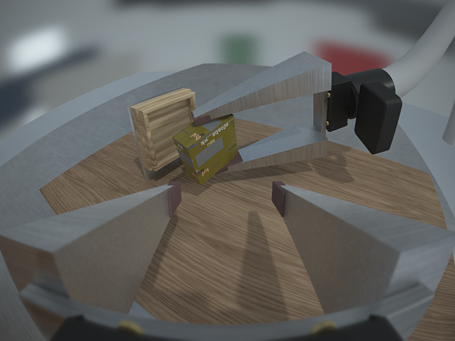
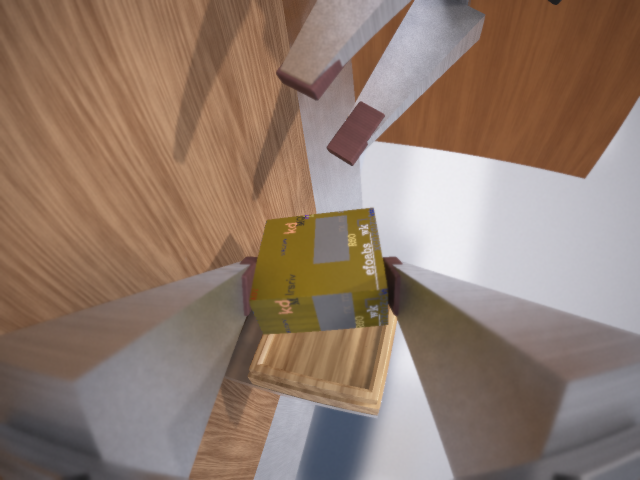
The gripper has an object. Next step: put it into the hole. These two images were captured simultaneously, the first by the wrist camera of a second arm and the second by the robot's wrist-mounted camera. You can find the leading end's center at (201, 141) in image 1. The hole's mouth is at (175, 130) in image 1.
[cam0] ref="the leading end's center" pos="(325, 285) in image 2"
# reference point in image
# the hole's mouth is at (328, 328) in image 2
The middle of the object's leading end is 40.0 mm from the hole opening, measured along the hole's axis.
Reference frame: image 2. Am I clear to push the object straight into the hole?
Not yet. Swing the object's tail end 5 degrees to the right and 9 degrees nearer to the camera, pivoting on its leading end. Turn it 15 degrees clockwise, as seen from its tail end. Then guide it straight in.
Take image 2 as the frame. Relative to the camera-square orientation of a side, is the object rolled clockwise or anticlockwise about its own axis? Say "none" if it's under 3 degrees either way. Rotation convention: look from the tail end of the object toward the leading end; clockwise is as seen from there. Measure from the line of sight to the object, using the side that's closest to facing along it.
Clockwise
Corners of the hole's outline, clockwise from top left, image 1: (148, 115), (191, 98), (196, 143), (158, 165)
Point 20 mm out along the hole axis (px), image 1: (187, 135)
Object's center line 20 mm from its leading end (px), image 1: (215, 150)
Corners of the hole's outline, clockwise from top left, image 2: (294, 278), (388, 295), (369, 388), (261, 362)
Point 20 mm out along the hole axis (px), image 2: (326, 310)
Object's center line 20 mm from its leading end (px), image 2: (318, 251)
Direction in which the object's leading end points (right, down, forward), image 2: [0.15, 0.78, 0.61]
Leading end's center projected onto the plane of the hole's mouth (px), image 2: (329, 326)
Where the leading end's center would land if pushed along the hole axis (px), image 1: (174, 131)
